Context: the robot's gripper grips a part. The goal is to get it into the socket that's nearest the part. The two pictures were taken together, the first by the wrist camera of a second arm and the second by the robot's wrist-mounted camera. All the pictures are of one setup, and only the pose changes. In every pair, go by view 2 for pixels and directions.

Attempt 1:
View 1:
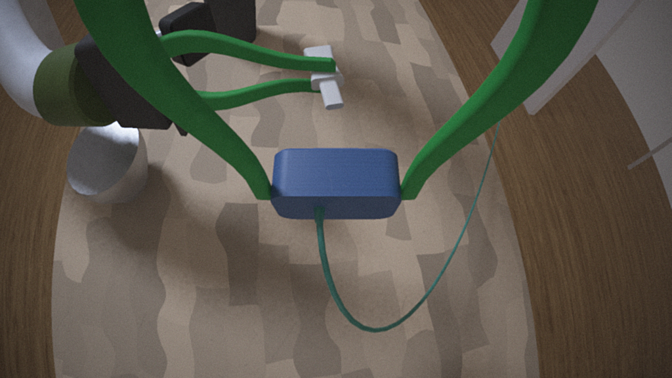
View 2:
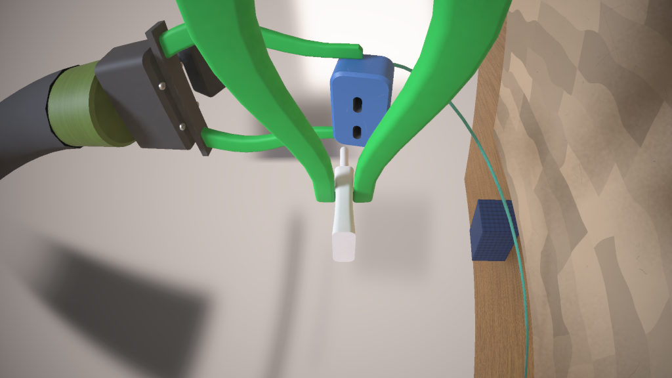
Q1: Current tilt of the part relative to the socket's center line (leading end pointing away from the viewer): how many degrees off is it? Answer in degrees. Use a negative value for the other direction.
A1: +13
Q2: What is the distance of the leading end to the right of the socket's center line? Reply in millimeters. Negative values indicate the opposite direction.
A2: 0
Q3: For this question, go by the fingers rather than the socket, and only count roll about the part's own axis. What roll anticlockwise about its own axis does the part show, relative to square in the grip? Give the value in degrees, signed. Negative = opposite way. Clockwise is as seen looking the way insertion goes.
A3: 0
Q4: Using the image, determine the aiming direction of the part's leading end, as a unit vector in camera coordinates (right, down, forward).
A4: [0.02, -0.69, 0.73]

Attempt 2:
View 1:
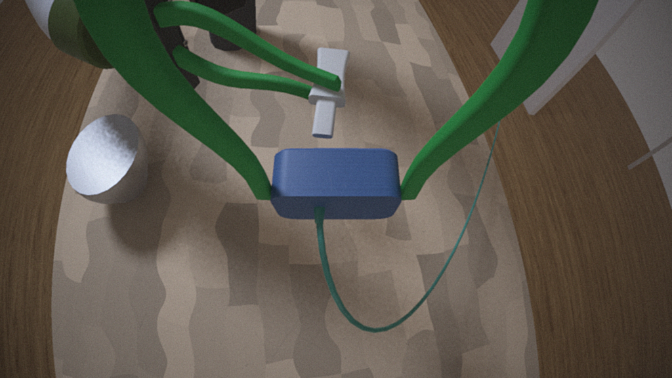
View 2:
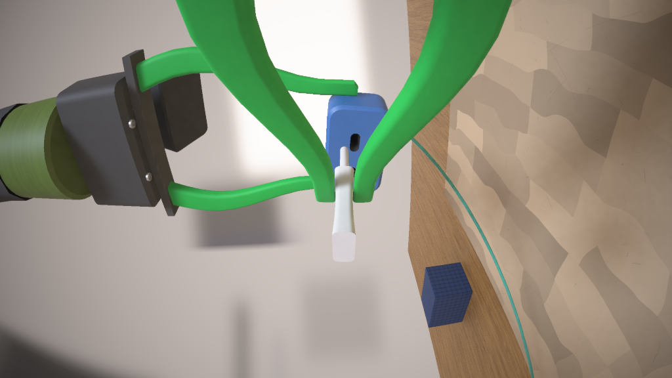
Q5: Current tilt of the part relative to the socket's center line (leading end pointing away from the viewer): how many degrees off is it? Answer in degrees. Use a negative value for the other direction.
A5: -5
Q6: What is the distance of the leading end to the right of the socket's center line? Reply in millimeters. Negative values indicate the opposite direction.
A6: -5
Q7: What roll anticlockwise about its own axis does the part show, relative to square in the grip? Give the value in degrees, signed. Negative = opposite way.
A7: 0
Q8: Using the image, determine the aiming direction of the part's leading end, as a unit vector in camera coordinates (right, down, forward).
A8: [0.02, -0.69, 0.73]
